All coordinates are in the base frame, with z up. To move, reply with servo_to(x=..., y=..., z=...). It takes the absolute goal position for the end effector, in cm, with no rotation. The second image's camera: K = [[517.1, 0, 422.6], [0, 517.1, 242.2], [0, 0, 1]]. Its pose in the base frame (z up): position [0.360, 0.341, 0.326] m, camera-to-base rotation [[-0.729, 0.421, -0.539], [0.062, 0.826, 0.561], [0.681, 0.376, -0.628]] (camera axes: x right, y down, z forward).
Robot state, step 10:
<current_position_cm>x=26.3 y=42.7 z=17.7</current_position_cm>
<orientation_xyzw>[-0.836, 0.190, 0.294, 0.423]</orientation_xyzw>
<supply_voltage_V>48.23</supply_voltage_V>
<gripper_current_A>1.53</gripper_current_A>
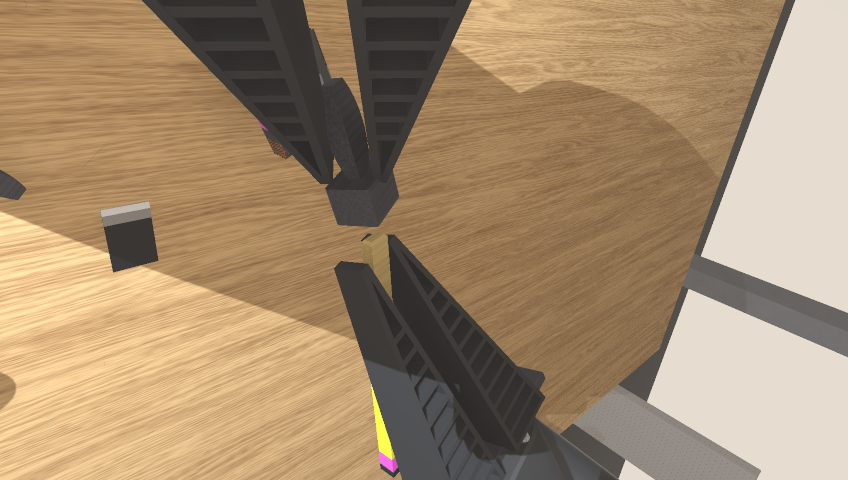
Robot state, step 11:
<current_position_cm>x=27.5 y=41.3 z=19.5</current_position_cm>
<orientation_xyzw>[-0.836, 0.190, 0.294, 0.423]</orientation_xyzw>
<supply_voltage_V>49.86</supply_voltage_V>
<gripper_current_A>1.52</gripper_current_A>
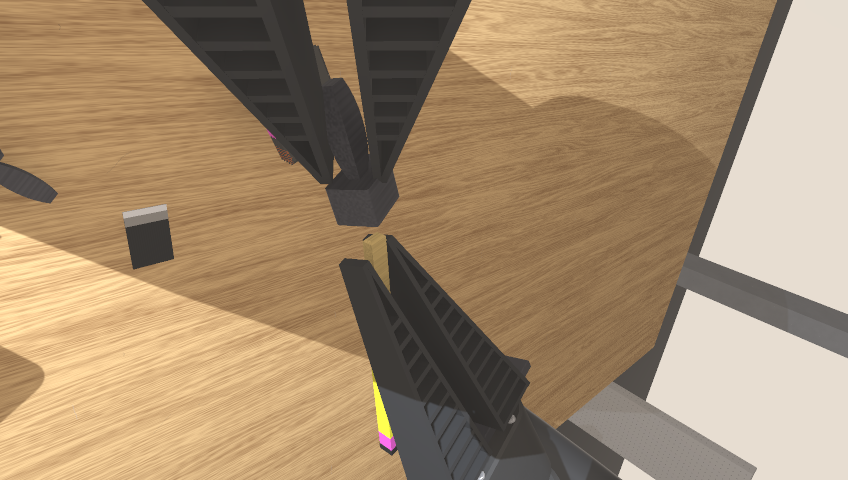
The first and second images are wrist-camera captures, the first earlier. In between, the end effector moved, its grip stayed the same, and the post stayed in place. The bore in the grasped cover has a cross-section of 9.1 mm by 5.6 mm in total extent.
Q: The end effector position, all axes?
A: x=27.5 y=41.3 z=19.5
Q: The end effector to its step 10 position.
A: servo_to(x=26.3, y=42.7, z=17.7)
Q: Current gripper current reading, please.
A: 1.52 A
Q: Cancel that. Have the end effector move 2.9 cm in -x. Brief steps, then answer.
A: Now at x=27.5 y=41.3 z=19.5
Move by x=-2.9 y=0.0 z=0.0
x: 27.5 - 2.9 = 24.6
y: 41.3 + 0.0 = 41.3
z: 19.5 + 0.0 = 19.5
Final answer: servo_to(x=24.6, y=41.3, z=19.5)
